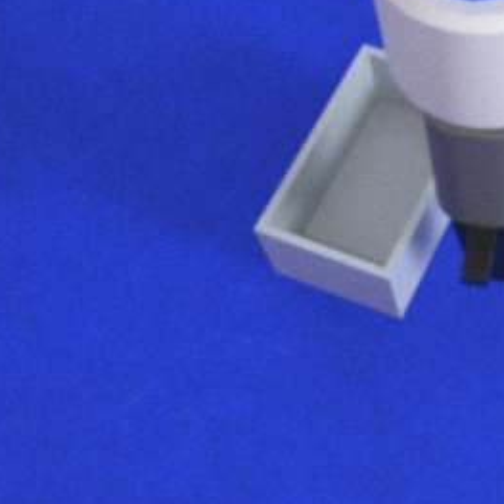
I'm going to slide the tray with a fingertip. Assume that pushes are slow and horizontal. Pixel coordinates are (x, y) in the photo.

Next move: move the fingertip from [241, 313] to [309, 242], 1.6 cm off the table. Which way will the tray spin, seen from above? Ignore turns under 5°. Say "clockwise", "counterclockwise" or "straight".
straight
